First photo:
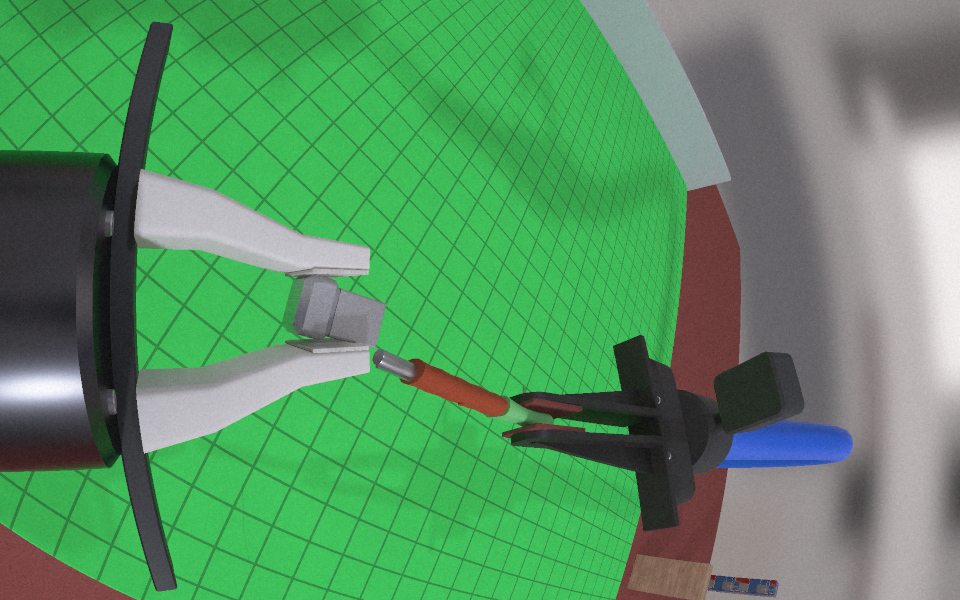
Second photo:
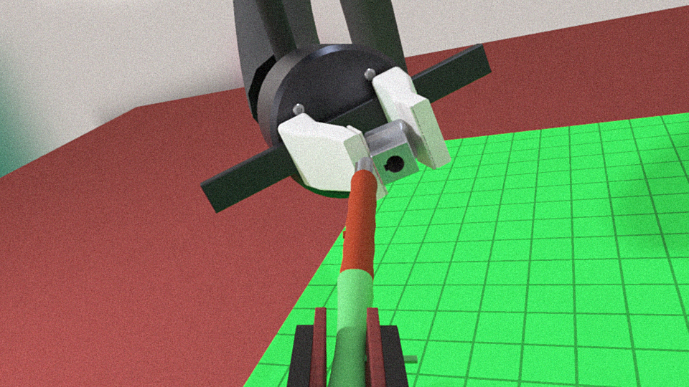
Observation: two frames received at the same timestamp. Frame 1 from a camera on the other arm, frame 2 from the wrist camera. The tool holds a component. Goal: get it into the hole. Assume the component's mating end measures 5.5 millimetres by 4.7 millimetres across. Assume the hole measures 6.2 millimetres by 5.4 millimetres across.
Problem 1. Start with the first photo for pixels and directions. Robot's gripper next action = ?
Swing the component's back end 8° toward the top of the picture and 8° to the near side, pivoting on its tip. Twist it 19° counterclockwise, as seen from its back end. Shift the component 8 mm toward the top of the picture and 5 mm to the far side. Then slide it straight in.

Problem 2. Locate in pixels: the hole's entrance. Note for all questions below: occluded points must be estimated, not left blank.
(372, 324)

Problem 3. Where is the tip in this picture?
(378, 356)

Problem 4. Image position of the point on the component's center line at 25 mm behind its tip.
(438, 382)

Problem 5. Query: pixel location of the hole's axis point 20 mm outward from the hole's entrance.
(428, 341)

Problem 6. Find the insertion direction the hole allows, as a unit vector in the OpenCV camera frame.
[-0.72, -0.27, -0.64]

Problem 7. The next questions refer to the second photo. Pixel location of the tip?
(365, 163)

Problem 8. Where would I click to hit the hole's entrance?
(395, 164)

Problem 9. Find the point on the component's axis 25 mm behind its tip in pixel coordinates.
(362, 208)

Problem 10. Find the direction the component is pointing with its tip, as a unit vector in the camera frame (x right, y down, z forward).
[0.07, -0.54, 0.84]

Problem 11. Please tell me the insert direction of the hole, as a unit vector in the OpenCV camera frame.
[0.00, -0.38, 0.93]

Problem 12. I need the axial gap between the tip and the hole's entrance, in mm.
2

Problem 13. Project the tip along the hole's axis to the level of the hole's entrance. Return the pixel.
(365, 161)

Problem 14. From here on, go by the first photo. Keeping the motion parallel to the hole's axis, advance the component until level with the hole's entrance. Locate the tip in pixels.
(372, 355)

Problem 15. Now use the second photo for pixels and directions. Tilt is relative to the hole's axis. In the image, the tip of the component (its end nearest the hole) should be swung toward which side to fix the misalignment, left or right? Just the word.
left

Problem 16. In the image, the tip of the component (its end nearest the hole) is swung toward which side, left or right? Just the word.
right

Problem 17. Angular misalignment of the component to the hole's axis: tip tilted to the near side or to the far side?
near side

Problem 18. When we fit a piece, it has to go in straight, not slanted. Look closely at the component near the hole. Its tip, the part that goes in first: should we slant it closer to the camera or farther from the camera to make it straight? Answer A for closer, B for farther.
B
